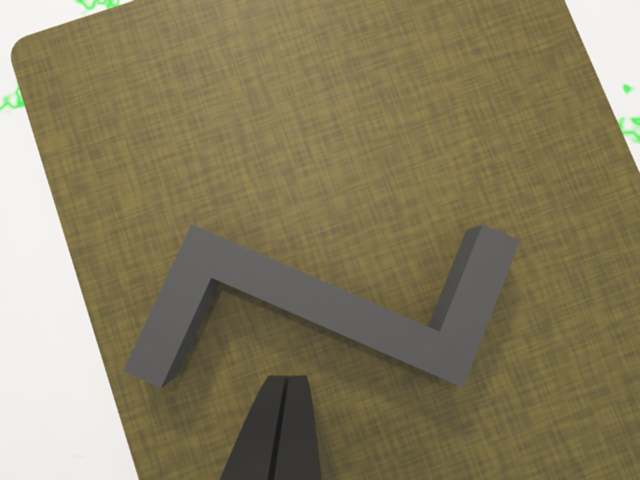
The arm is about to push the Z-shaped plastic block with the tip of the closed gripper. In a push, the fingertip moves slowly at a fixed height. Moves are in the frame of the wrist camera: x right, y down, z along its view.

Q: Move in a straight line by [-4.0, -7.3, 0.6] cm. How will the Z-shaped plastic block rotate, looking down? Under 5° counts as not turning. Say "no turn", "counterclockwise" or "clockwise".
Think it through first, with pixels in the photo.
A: The push goes from [288, 390] to [184, 192].
In the photo, it goes mostly up.
The center of mass is at [324, 303].
The push's line passes left of the center of mass.
Pushing up, left of the center of mass, turns it clockwise.
Answer: clockwise
